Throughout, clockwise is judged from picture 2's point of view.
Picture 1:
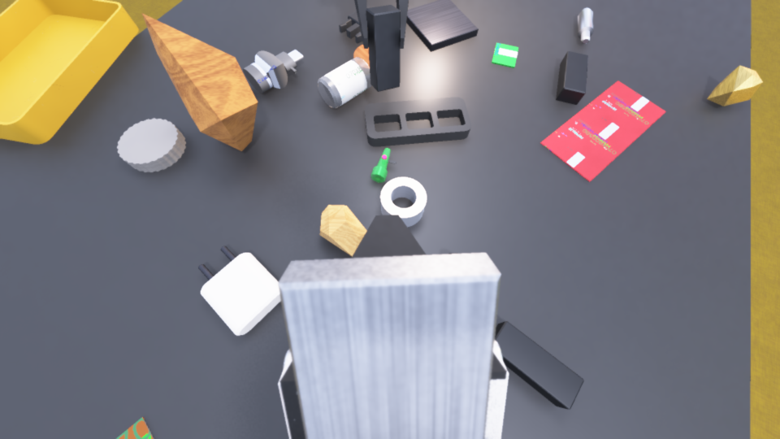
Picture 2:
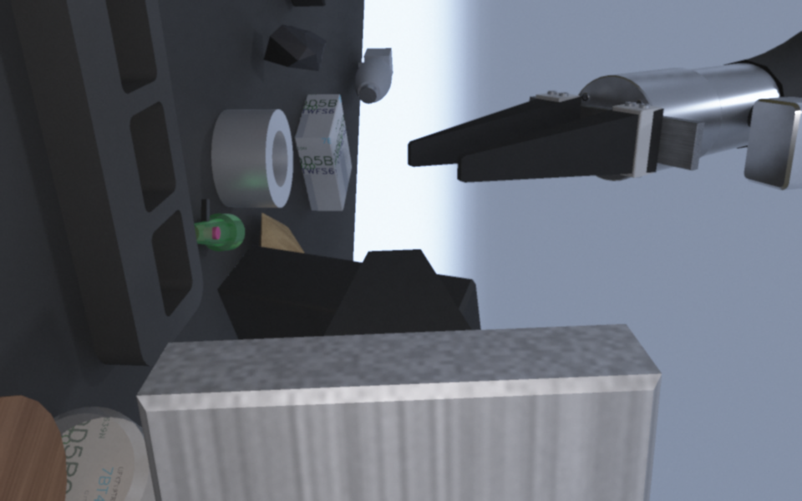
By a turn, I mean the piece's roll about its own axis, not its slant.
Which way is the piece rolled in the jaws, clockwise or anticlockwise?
anticlockwise
